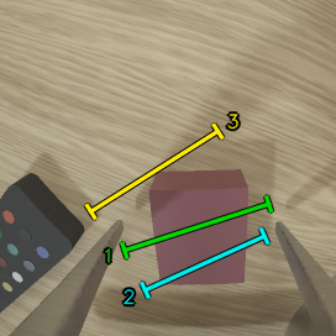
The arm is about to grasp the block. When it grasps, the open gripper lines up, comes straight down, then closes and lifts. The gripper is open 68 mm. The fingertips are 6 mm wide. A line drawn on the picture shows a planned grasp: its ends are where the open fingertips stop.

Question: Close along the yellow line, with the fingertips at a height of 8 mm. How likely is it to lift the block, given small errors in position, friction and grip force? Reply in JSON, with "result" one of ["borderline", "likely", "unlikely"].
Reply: {"result": "unlikely"}
